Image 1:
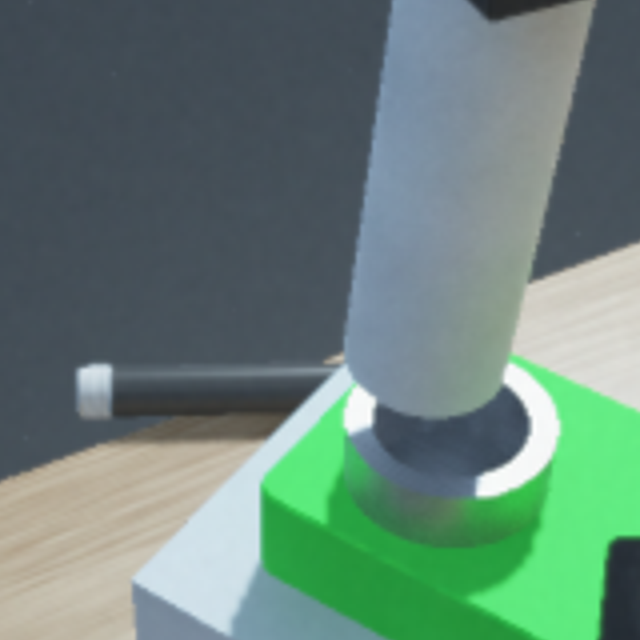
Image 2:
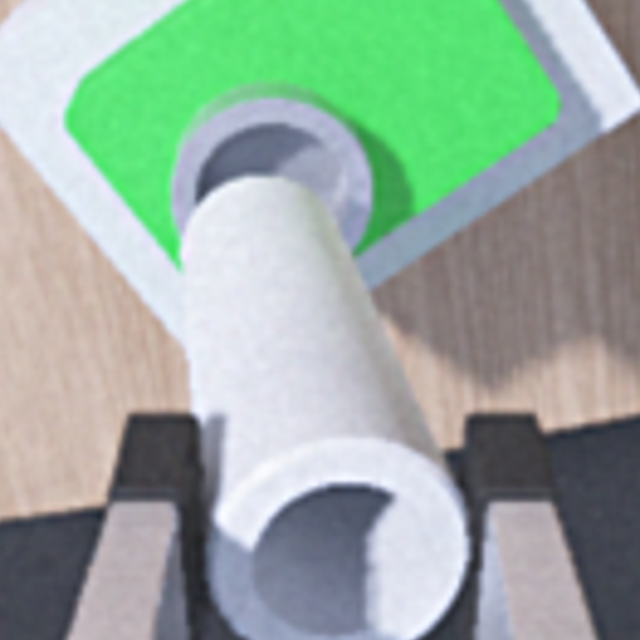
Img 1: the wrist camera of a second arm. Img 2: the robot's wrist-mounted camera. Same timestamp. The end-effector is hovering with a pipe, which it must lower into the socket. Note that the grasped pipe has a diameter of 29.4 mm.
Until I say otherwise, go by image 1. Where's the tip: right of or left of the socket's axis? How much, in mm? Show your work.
Tip at (424, 356), socket at (451, 420)
Gap along the axis ≈ 15.8 mm
Pushed straight in, it lands at (420, 419)
Its miss has a component of 31.2 px left
Scale that way ≈ 5.43 px/mm
Offset = 31.2 / 5.43 = 5.7 mm
So: left, 5.7 mm
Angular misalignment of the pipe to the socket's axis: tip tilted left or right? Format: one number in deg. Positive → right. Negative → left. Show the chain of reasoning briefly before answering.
Tip at (424, 356)
50 mm back along its center line: (466, 139)
If it were straight, that would be at (442, 129)
The difference has a component of 24.5 px right
At about 6.28 px/mm, that's 24.5 / 6.28 = 3.9 mm
Its rear end leans asin(3.9 / 50) = 4° that way, so its tip points left
So: -4
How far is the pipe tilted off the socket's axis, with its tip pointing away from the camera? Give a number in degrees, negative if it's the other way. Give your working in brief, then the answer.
If it were straight, the pipe would be seen about 47° from end-on
It's seen about 45° from end-on
Its rear end leans 47 - 45 = 2° closer to the camera, so its tip points farther from the camera
So: 2
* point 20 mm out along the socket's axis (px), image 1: (458, 340)
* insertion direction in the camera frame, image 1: [0.01, 0.73, 0.68]
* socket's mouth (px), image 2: (271, 197)
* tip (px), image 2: (262, 254)
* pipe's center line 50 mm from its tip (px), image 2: (290, 364)
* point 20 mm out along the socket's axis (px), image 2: (273, 234)
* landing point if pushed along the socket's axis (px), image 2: (260, 223)
